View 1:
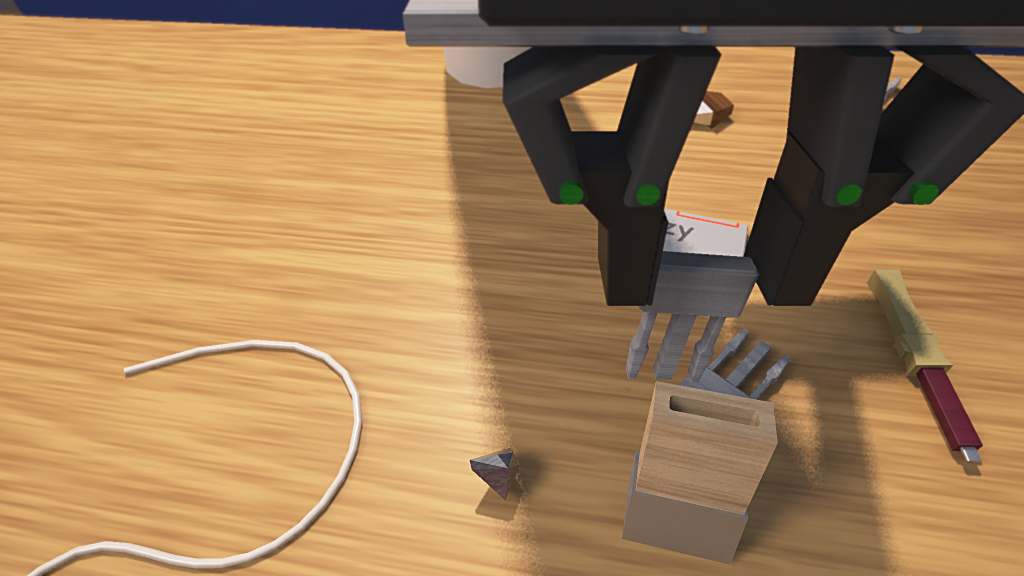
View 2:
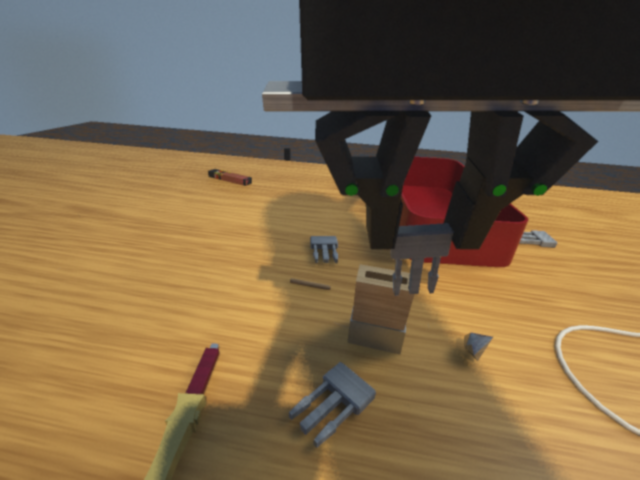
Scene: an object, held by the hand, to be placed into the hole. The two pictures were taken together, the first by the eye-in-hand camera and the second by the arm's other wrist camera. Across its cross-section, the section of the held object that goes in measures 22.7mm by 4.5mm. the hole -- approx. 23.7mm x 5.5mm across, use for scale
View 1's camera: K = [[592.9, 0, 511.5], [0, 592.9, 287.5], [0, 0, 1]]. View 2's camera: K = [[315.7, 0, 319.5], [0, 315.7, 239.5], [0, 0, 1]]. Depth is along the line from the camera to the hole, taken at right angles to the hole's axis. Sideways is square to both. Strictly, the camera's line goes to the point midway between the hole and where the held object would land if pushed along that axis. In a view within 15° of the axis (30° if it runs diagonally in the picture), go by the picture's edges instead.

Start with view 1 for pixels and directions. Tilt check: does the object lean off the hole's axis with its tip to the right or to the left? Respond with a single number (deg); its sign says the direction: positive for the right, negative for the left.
-5
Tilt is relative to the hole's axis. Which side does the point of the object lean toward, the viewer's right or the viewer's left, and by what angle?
The viewer's left, 5°
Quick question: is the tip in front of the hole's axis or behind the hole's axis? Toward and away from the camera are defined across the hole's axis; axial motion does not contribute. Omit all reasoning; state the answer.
behind
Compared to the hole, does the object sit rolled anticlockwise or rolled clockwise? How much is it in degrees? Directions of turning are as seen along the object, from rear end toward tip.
anticlockwise, 14 deg
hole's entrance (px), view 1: (713, 410)
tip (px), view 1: (661, 374)
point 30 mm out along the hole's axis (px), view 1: (740, 330)
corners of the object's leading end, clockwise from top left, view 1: (625, 367), (694, 371), (698, 383), (627, 378)
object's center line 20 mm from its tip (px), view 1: (680, 324)
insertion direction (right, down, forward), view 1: [0.00, 0.77, 0.63]
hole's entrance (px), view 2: (386, 277)
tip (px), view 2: (413, 291)
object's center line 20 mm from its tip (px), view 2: (417, 263)
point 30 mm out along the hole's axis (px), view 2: (394, 235)
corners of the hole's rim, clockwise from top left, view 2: (365, 270), (407, 277), (407, 284), (364, 277)
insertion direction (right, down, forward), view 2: [0.00, 0.77, 0.63]
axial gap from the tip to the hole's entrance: 1.5 mm
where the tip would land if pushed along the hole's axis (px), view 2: (412, 293)
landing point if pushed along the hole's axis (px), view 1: (660, 378)
